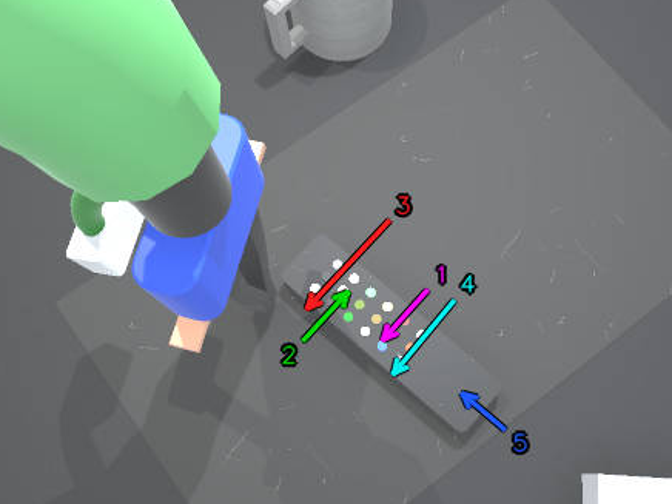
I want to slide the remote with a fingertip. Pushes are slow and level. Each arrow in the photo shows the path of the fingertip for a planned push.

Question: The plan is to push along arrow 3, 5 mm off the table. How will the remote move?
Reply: It slides, and turns counterclockwise by about 30° (seen from above).
